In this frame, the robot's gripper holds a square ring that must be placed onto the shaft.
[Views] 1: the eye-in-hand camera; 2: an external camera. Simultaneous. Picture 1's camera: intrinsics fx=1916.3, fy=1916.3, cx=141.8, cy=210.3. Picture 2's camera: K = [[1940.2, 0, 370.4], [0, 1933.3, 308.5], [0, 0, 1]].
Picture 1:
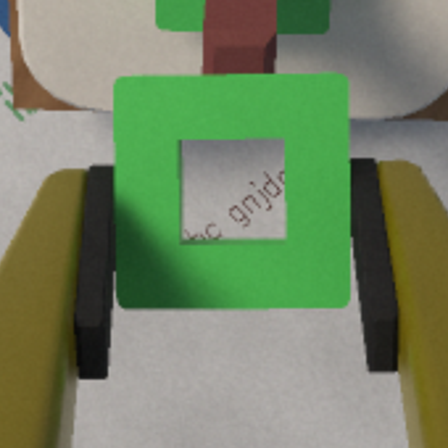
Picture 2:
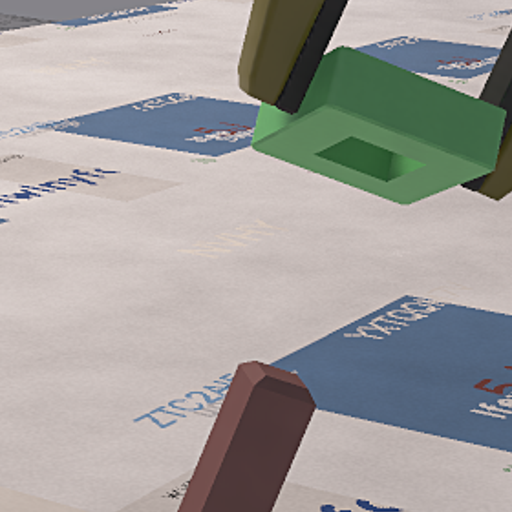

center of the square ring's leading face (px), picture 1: [233, 187]
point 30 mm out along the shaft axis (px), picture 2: [389, 118]
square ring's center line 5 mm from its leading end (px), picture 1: [232, 191]
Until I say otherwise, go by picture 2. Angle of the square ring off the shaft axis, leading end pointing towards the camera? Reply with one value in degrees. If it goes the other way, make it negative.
25.1
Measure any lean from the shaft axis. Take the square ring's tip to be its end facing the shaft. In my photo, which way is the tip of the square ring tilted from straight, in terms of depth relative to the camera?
Toward the camera
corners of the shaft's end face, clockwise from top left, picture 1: [214, 45], [264, 46], [263, 91], [213, 90]
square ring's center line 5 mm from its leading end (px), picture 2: [379, 116]
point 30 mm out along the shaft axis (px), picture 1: [231, 224]
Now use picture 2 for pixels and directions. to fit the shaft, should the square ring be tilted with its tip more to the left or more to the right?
left
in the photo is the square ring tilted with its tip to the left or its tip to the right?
right
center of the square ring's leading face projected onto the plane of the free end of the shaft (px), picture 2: [280, 372]
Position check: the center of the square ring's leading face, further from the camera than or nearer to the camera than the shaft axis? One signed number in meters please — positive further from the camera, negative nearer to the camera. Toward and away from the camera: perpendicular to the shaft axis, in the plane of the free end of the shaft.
0.0008
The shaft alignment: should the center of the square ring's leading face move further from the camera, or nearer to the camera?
nearer
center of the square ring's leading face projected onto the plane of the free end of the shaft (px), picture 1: [239, 61]
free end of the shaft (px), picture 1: [238, 68]
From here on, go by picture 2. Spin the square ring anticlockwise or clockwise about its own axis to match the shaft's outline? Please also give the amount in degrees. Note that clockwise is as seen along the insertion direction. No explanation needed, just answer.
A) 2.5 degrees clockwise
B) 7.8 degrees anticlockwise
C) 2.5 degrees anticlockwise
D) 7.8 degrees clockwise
A
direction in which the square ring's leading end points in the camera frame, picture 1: [0.07, -0.07, 0.99]
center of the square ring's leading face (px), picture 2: [369, 159]
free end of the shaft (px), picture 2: [281, 374]
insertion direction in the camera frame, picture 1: [0.06, -0.52, 0.85]
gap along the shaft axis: 0.0251 m
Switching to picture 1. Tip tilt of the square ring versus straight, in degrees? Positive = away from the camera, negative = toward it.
+26.8°
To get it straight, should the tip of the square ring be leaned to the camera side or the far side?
Lean it 26.8° to the camera side.
